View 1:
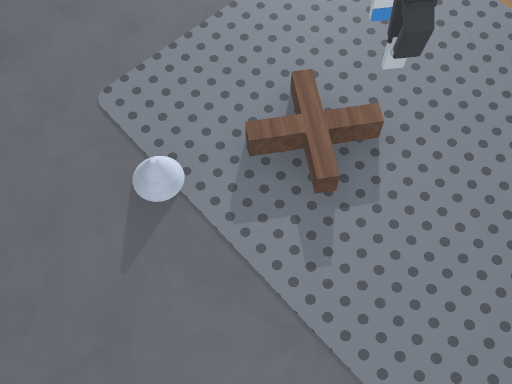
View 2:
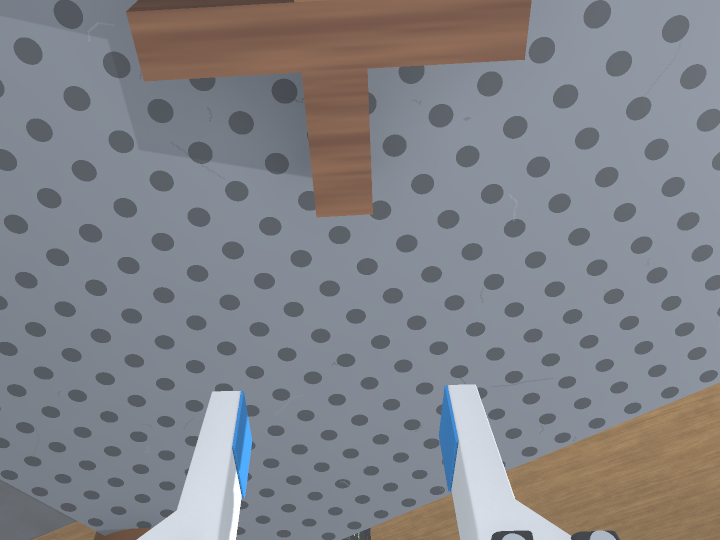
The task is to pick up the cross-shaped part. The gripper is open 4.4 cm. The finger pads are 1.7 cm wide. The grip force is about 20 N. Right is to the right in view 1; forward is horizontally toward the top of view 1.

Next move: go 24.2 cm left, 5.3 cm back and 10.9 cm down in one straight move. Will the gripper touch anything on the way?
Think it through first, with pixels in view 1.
Path of the gripper's tip: (385, 40) to (117, 160)
Height above the table: 14.3 cm to 3.3 cm
Nothing is in the way.
Answer: No
